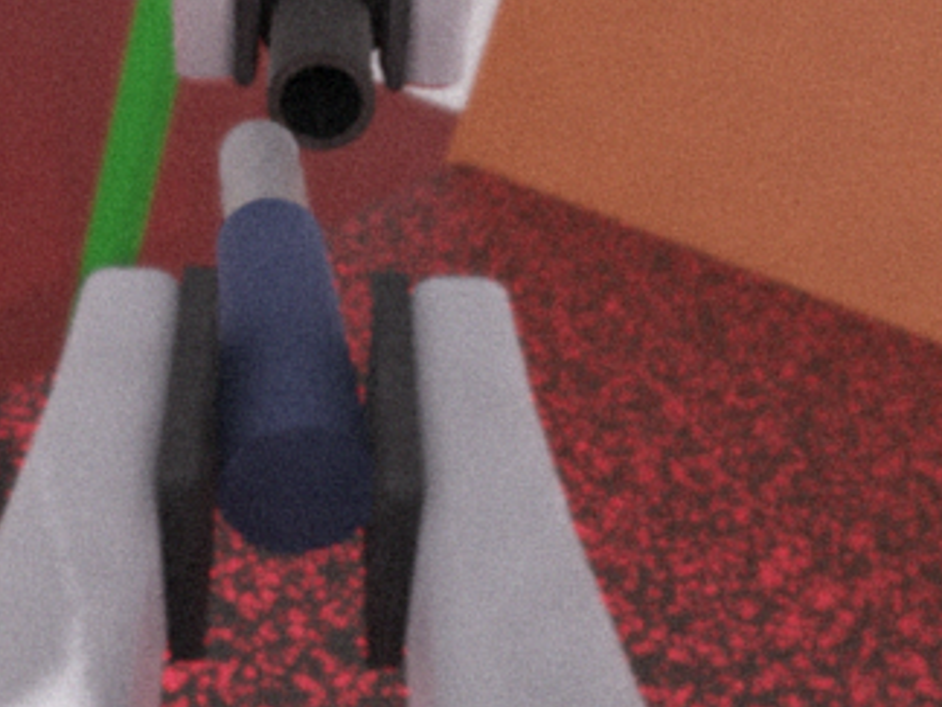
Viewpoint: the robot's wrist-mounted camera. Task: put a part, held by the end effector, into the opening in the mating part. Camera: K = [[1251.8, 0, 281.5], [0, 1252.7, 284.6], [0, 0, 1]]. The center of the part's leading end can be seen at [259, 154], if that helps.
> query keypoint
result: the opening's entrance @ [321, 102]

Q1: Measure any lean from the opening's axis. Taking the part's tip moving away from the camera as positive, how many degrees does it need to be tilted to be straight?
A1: -5°
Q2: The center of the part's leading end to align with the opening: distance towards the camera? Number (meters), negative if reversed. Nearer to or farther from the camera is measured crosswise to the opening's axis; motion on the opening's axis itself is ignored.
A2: 0.001
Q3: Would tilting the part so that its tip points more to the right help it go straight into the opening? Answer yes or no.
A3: yes
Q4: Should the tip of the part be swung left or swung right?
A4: It should be swung right.
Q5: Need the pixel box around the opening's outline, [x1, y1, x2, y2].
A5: [279, 64, 362, 139]
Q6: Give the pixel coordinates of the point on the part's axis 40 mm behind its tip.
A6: [292, 436]
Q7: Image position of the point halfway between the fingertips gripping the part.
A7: [293, 359]
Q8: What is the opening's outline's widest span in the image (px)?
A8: 83 px
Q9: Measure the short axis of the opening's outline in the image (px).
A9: 75 px
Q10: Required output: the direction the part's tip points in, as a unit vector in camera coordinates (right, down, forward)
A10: [-0.06, -0.51, 0.86]
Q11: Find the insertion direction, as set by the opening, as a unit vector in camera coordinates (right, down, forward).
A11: [0.02, -0.57, 0.82]
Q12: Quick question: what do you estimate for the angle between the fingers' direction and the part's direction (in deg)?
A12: 11°
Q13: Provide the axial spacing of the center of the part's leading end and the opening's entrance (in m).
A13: 0.009 m
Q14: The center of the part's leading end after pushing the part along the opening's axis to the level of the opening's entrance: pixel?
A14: [263, 106]
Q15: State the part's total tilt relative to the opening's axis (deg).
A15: 7°
